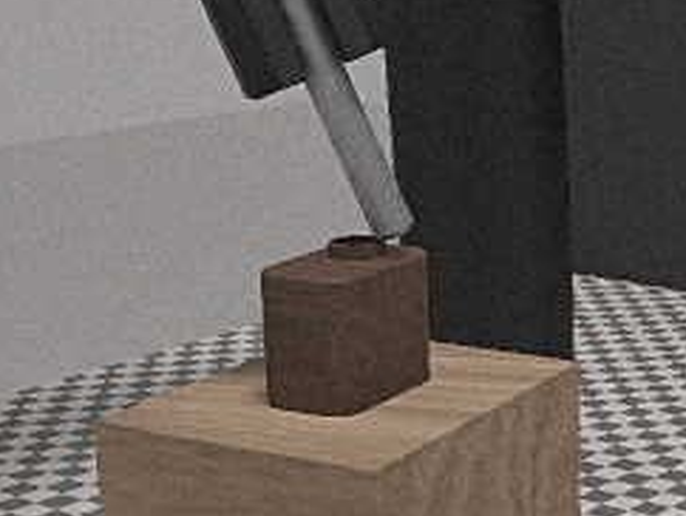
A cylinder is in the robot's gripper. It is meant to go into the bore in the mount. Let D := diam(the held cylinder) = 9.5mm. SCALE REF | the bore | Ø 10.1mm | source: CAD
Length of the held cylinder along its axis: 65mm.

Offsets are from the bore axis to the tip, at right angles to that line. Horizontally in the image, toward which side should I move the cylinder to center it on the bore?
The left.
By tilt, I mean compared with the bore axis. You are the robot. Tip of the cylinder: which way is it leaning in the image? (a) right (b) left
a
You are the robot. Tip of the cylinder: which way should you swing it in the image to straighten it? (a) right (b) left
b
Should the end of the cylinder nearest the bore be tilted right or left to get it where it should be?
left
